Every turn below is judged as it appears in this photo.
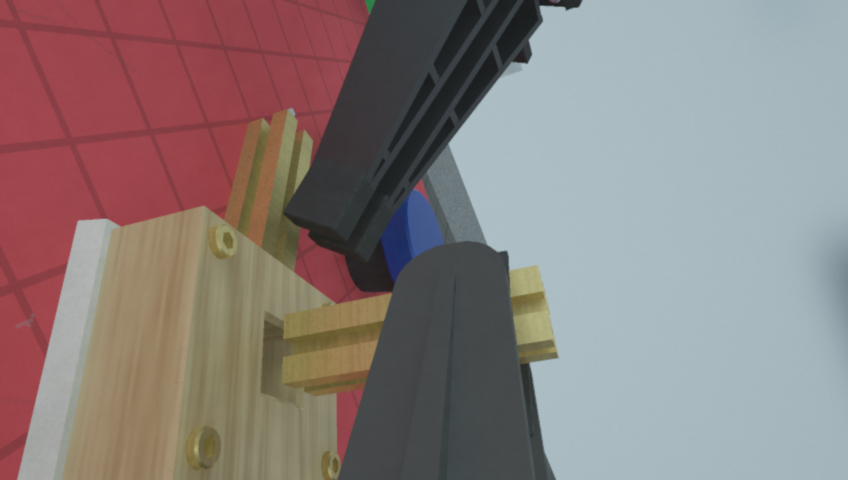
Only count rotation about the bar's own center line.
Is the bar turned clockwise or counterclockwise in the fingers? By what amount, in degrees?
counterclockwise, 27 degrees
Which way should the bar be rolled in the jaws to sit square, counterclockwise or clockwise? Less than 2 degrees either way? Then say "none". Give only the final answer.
clockwise
